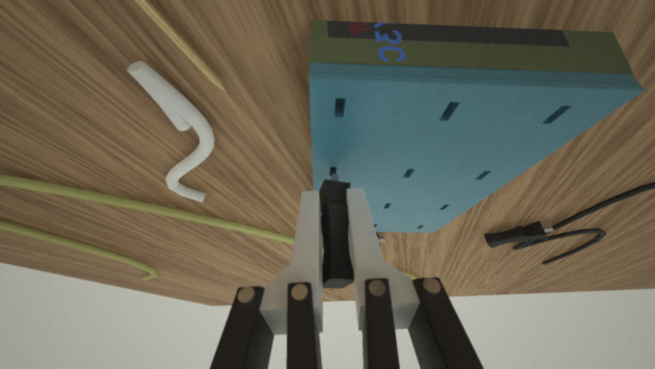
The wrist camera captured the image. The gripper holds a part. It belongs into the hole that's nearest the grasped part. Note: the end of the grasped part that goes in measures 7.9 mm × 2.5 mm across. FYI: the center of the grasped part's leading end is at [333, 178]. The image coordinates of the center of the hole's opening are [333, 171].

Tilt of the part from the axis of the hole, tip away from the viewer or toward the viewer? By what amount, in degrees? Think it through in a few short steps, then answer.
If it were straight, the part would be seen about 62° from end-on
It's seen about 56° from end-on
Its tail end leans 62 - 56 = 6° toward the viewer, so its tip points away from the viewer
So: Away, 6°

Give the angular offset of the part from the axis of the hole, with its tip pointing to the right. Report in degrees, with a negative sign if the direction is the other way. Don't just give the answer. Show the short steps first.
Tip at [333, 178]
30 mm back along its center line: [335, 240]
If it were straight, that would be at [333, 242]
The difference has a component of 2.2 px to the right
At about 2.44 px/mm, that's 2.2 / 2.44 = 0.9 mm
Its tail end leans asin(0.9 / 30) = 2° that way, so its tip points to the left
So: -2

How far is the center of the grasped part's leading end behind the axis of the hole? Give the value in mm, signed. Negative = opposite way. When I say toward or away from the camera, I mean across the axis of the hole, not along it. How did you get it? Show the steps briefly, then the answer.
Tip at [333, 178], hole at [333, 171]
Gap along the axis ≈ 3.7 mm
Pushed straight in, it lands at [333, 171]
Its miss has a component of 0.0 px toward the viewer
Scale that way ≈ 1.05 px/mm
Offset = 0.0 / 1.05 = 0.0 mm
So: 0.0

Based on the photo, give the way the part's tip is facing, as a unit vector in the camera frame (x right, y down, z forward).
[-0.02, -0.84, 0.54]

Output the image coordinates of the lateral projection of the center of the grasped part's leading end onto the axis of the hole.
[333, 178]
